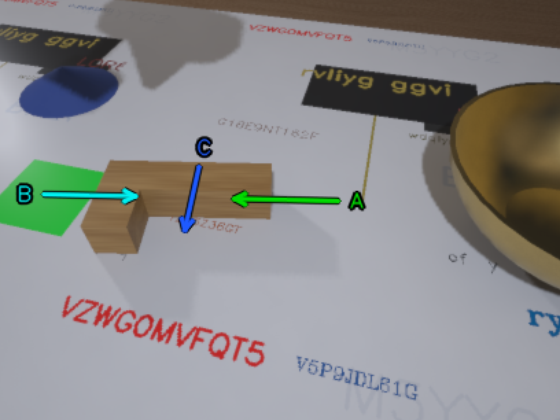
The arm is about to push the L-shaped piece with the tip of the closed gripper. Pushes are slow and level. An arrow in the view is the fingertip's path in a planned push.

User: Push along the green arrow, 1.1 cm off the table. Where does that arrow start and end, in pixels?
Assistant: From [338, 200] to [234, 198]

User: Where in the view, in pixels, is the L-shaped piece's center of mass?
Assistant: [174, 196]

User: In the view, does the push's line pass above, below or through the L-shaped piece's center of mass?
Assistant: Through it

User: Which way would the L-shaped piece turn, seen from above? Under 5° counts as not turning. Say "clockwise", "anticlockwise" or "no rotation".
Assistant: no rotation
